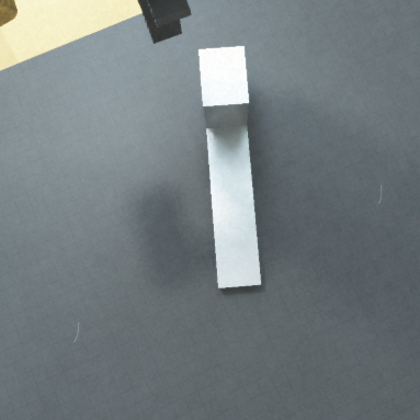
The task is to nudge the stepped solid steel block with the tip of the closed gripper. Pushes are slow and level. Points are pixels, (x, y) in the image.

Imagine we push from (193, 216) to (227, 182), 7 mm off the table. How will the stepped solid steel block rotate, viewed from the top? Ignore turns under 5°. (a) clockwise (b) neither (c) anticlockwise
c
